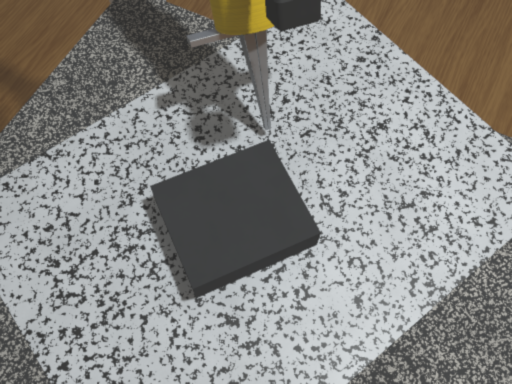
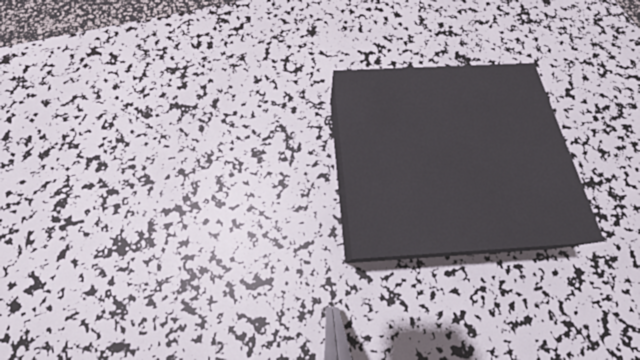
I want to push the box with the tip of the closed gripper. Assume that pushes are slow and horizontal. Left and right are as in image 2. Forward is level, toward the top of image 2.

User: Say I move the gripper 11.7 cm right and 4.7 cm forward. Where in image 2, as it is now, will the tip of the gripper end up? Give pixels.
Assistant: [542, 217]

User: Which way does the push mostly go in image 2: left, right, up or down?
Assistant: right

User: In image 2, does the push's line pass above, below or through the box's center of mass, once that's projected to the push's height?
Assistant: Below it

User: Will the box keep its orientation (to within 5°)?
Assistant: No.

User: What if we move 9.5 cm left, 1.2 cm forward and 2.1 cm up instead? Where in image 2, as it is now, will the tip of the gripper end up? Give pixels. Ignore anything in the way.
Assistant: [111, 285]
